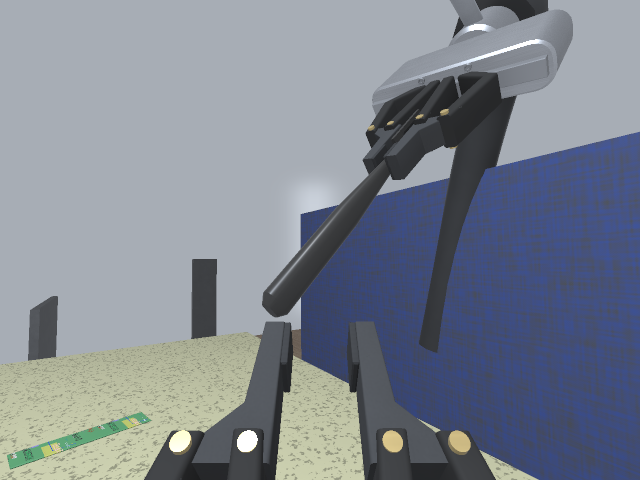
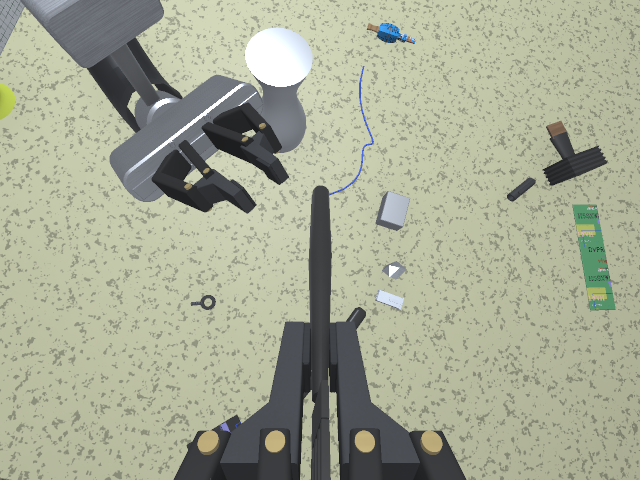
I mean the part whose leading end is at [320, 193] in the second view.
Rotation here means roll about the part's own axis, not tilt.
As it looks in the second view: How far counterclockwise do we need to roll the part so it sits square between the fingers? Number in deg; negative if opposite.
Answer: 9

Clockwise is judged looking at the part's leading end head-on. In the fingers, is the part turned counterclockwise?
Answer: Yes

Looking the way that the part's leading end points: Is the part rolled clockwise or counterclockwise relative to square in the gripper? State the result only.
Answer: Clockwise
